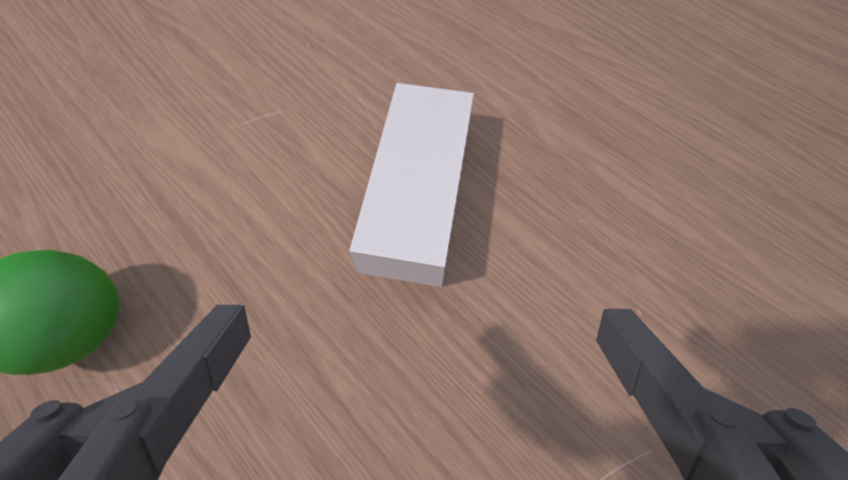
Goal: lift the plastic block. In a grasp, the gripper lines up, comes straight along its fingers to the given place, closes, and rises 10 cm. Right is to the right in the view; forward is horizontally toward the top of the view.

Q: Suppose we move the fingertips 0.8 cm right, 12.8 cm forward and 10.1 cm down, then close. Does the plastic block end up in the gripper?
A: Yes
